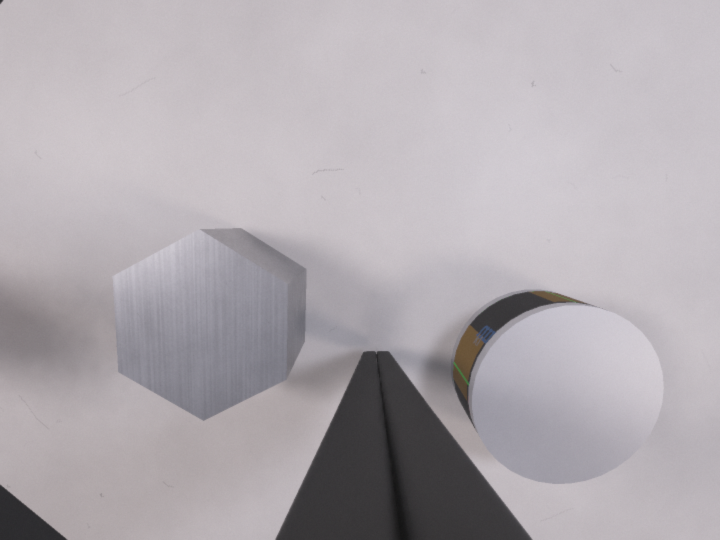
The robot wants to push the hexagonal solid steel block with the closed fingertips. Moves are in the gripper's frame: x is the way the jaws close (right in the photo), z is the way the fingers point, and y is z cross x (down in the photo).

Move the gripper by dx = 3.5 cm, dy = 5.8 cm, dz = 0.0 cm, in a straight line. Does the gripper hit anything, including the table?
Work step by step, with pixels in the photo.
Path of the gripper's tip: [376, 355] to [441, 456]
Height above the table: 0.8 cm to 0.8 cm
Nothing is in the way.
Answer: No.
